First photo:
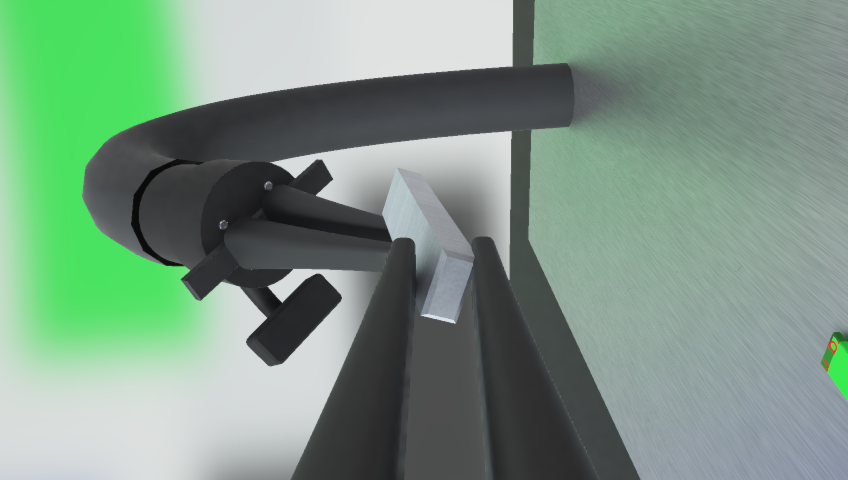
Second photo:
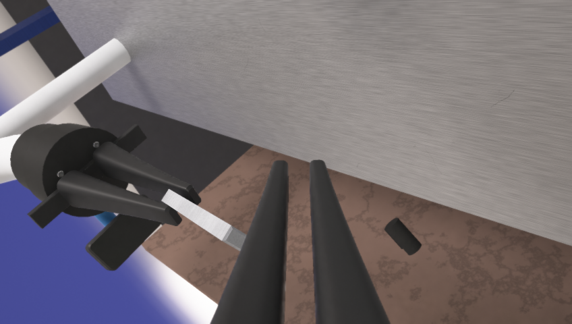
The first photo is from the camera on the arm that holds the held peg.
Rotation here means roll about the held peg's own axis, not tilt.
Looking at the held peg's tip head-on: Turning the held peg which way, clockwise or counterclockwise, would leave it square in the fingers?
Clockwise
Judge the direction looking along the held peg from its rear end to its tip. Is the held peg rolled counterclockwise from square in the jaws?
No
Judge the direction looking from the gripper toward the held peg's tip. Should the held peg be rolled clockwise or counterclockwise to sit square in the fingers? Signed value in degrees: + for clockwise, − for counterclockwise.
-19
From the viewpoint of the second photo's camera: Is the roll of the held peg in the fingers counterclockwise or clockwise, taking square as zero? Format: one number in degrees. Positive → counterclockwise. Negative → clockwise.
19
